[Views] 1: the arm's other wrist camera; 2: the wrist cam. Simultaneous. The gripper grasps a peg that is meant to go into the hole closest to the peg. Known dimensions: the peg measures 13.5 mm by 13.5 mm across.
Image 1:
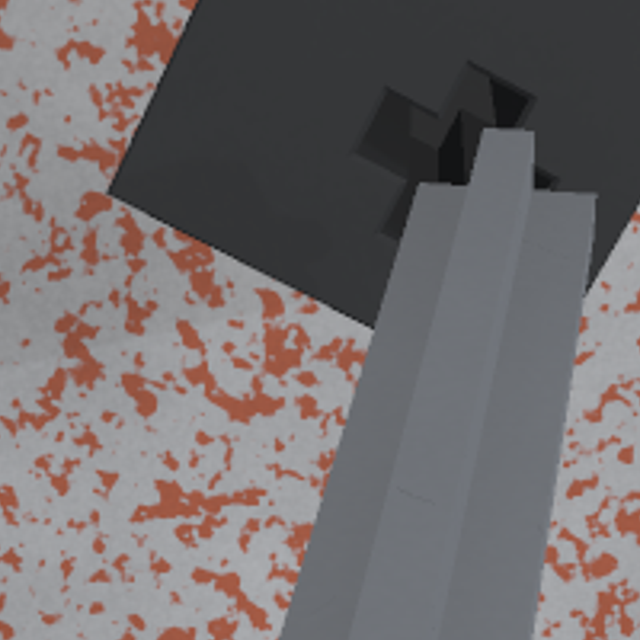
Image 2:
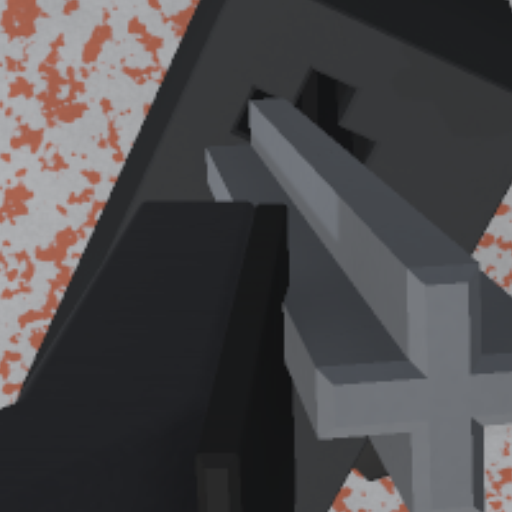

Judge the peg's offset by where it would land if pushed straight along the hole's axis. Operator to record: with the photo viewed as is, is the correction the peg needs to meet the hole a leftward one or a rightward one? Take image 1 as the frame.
Leftward
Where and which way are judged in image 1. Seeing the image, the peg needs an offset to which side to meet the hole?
The left
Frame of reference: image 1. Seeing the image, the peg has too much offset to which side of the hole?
The right
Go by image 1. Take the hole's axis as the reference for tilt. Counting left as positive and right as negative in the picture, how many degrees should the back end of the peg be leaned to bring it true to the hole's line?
-7°
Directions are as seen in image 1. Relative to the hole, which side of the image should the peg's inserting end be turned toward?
Left
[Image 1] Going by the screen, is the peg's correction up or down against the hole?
The correction is up on the screen.
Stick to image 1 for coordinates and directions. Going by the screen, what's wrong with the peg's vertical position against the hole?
It's low
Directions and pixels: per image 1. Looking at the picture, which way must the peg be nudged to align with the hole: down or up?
Up
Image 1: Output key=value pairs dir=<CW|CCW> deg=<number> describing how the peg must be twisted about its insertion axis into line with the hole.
dir=CW deg=27
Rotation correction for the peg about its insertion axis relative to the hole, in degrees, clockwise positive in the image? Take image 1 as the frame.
+27
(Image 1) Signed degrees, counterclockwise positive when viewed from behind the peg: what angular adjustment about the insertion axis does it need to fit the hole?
-27
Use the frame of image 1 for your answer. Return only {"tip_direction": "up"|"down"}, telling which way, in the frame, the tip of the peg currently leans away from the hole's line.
{"tip_direction": "up"}
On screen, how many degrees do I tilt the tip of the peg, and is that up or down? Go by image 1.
13°, down
